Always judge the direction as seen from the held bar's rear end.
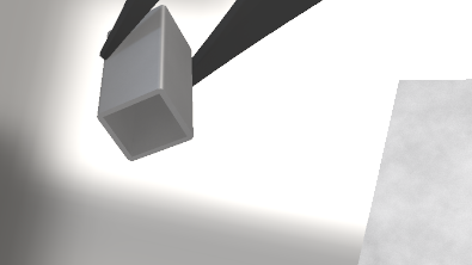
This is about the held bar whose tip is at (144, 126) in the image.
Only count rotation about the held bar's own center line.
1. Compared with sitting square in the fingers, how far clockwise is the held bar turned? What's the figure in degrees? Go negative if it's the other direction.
-15
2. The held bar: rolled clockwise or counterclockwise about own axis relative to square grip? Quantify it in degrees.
Counterclockwise, 15°
